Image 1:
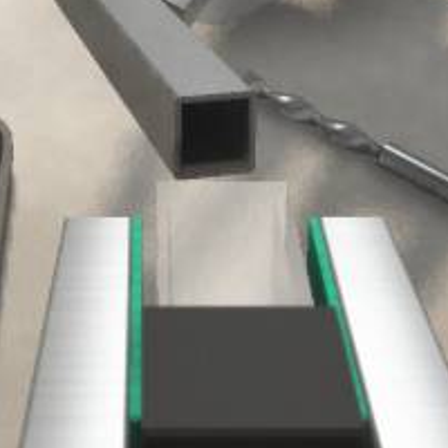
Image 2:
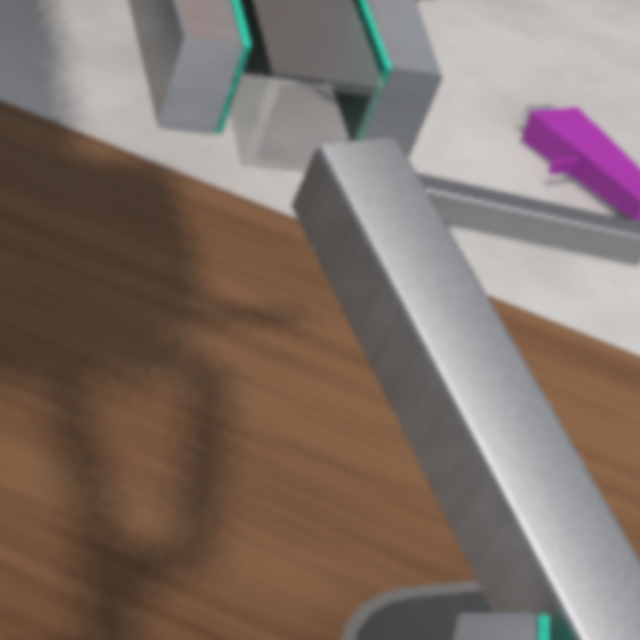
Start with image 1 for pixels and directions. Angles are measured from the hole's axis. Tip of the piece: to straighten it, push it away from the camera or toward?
Away
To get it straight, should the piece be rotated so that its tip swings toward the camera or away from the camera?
Away from the camera
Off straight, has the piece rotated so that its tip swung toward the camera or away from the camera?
Toward the camera
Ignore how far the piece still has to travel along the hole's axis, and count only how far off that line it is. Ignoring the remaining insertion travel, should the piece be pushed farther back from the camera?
Yes.
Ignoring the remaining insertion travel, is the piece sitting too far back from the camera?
No.
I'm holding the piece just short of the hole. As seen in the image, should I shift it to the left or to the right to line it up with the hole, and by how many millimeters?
To the left, 0.7 mm
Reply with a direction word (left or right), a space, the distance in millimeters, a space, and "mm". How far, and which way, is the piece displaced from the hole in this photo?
right 0.7 mm
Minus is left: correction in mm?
-0.7 mm
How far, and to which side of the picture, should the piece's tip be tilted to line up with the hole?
16° to the left
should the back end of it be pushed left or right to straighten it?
right
